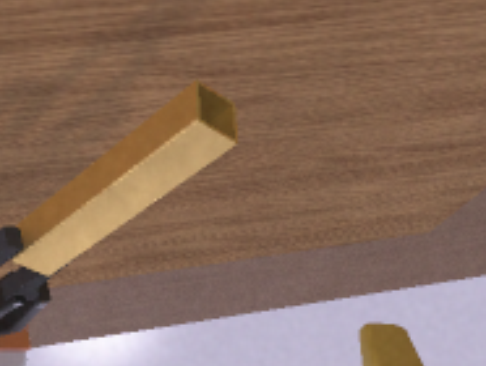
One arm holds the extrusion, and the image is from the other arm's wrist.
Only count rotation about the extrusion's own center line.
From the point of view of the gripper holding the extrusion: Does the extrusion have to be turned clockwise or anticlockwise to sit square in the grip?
clockwise
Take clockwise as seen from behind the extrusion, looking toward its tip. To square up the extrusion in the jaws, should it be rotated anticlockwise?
no
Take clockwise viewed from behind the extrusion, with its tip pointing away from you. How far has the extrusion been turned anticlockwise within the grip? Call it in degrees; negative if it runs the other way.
+19
